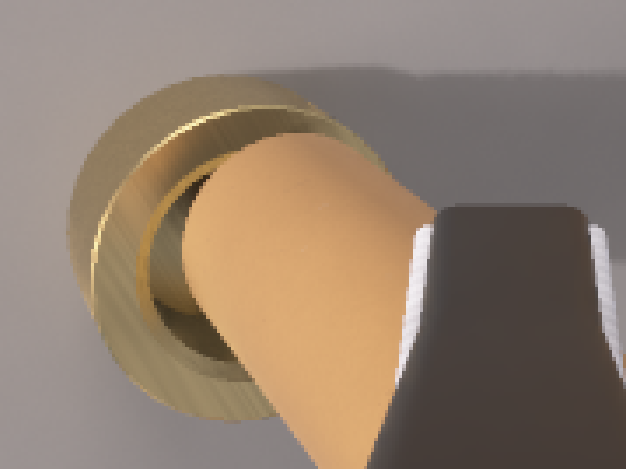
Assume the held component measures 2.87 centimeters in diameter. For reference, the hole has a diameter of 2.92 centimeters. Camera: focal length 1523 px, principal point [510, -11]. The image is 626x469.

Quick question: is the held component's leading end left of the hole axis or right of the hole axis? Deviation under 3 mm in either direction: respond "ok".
ok
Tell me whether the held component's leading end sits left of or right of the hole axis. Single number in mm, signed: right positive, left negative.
2.1
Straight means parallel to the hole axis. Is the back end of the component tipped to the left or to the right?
right
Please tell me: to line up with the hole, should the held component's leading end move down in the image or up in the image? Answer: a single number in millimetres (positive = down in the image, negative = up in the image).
6.3
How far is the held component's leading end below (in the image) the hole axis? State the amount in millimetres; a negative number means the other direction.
-6.3
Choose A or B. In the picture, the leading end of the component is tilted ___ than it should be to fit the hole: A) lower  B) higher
B
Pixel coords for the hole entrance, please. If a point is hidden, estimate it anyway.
[257, 265]
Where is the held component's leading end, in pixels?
[289, 237]
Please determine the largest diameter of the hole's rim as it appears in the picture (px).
217 px
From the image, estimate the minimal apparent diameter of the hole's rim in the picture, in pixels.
195 px
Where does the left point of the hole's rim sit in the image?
[151, 278]
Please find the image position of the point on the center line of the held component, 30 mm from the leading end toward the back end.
[371, 320]
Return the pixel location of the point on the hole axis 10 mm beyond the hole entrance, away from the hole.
[276, 286]
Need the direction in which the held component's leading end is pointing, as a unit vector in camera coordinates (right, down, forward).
[-0.44, -0.17, 0.88]
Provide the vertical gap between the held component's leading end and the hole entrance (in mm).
9.5 mm
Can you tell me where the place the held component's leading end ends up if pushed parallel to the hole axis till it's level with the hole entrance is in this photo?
[271, 219]
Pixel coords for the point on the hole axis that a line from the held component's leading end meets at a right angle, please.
[275, 285]
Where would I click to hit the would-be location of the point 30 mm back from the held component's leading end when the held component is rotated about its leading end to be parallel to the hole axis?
[357, 308]
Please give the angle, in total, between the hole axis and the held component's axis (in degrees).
4°
